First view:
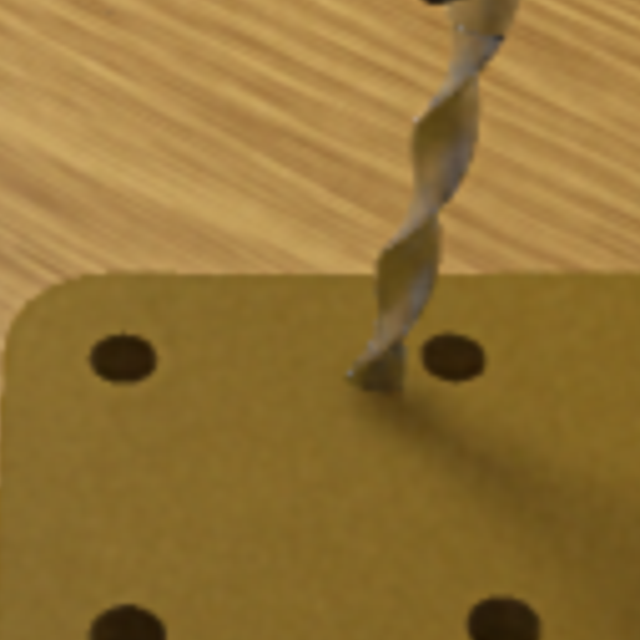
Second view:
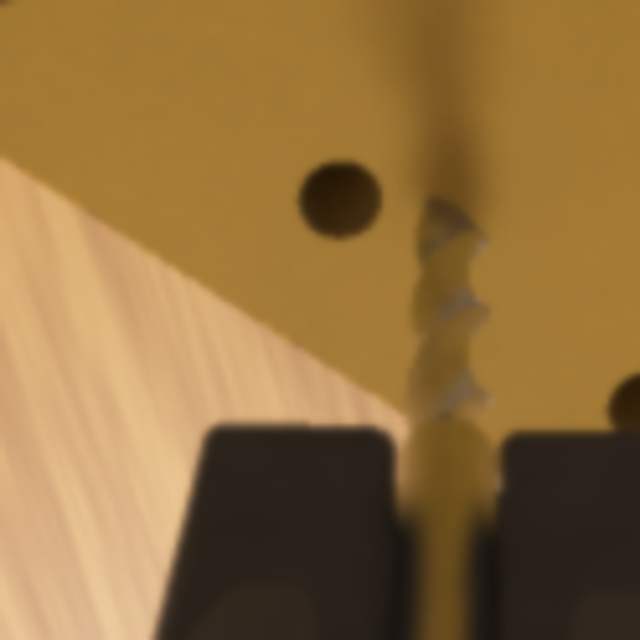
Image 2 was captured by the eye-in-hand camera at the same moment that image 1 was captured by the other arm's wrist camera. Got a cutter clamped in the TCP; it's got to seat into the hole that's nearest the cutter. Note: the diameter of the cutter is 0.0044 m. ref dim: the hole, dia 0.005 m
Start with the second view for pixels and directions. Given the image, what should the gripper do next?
Swing the cutter's back end 7.9° to the right and 3.4° away from the viewer, pivoting on its leading end. Shift the cutter 5.9 mm to the left and 3.4 mm toward the viewer. Then push it straight in.

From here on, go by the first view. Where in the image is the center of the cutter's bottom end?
[373, 382]

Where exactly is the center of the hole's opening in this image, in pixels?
[453, 357]

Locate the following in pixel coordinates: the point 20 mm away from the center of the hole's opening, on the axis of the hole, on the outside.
[490, 145]

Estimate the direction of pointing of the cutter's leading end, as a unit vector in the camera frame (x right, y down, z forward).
[-0.24, 0.83, 0.49]

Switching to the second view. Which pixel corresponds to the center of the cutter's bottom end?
[453, 223]

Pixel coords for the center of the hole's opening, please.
[340, 200]

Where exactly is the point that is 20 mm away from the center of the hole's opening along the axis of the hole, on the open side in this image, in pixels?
[377, 343]

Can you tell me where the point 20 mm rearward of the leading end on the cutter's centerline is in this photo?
[449, 364]

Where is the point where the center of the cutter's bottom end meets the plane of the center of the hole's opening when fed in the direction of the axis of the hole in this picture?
[452, 221]

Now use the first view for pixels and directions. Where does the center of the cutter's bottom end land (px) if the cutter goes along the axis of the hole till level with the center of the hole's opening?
[373, 386]

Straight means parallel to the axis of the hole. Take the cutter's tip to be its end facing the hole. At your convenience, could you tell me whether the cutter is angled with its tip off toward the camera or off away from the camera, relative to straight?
Toward
